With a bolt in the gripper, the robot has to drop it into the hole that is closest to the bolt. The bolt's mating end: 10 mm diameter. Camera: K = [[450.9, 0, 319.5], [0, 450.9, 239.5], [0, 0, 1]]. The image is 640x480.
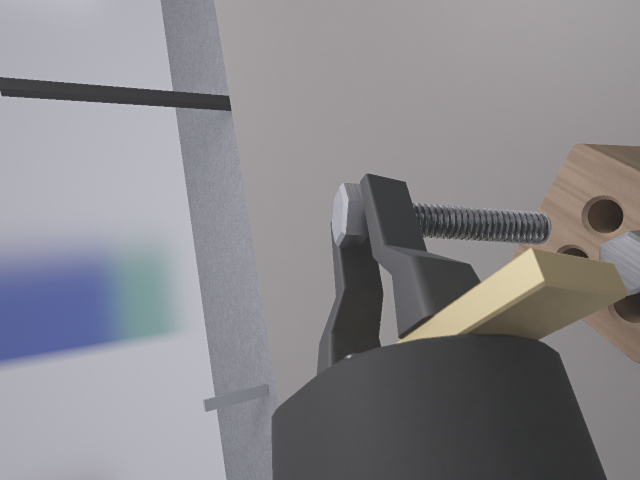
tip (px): (541, 228)
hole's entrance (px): (602, 216)
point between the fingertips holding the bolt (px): (366, 204)
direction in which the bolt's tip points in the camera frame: [0.98, 0.06, 0.17]
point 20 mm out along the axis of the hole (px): (566, 219)
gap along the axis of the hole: 32 mm
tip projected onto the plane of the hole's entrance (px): (601, 222)
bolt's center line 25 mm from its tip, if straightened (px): (483, 234)
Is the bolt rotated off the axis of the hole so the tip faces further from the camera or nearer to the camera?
nearer
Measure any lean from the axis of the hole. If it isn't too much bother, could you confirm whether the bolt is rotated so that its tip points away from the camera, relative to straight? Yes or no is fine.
No
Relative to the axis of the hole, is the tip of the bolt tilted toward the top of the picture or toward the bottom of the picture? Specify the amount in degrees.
down, 9°
